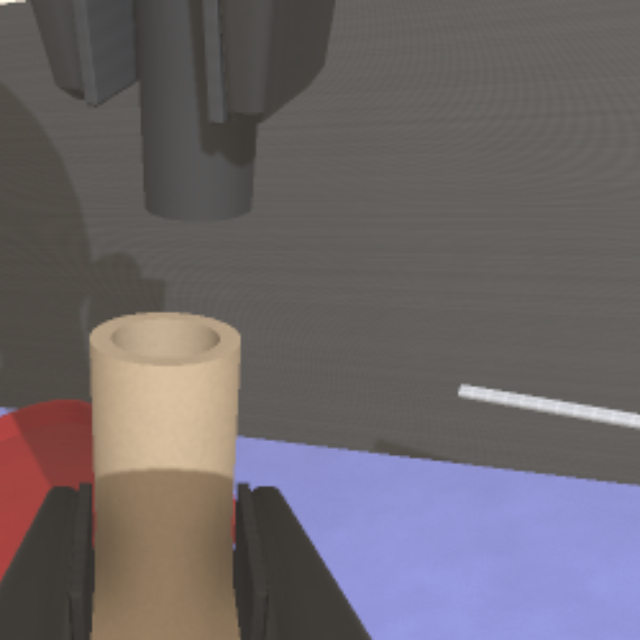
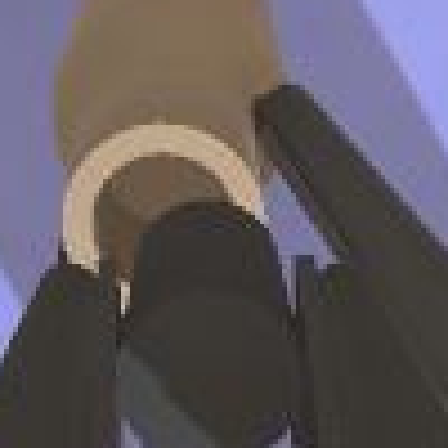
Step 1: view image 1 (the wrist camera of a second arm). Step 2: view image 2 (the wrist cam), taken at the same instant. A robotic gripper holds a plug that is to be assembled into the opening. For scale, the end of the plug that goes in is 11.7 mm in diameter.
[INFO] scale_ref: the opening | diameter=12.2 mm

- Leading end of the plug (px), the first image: (198, 206)
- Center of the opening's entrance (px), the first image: (165, 337)
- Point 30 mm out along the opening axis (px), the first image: (168, 34)
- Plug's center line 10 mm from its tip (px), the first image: (199, 100)
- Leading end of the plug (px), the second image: (207, 269)
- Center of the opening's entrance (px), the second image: (164, 225)
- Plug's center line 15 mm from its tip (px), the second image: (209, 338)
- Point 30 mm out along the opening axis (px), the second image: (157, 342)
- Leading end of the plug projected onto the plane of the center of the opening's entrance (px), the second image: (206, 218)
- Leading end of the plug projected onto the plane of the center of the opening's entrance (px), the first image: (195, 342)
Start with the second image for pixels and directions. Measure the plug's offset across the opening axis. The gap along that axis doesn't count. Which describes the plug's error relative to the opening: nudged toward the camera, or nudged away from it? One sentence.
It's nudged toward the camera.
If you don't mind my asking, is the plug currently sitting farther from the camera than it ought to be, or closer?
closer
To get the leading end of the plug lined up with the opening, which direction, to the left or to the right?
Left
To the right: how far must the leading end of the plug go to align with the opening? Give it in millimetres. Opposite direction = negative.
-4
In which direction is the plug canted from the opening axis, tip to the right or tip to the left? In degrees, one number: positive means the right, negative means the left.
0
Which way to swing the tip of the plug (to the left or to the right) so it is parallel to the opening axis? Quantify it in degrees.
0°
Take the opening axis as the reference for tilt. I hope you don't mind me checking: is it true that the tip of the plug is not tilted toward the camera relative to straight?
No
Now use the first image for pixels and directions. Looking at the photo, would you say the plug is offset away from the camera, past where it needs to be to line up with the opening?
No
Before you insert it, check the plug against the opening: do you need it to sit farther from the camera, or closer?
Farther
